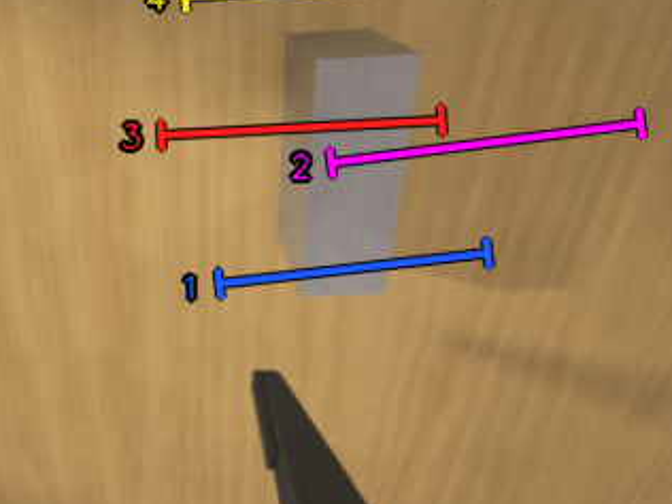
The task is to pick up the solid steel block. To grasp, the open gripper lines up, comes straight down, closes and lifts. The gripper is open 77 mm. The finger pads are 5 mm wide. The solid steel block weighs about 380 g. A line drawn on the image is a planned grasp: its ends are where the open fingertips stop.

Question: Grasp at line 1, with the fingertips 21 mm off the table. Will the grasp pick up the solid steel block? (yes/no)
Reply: yes
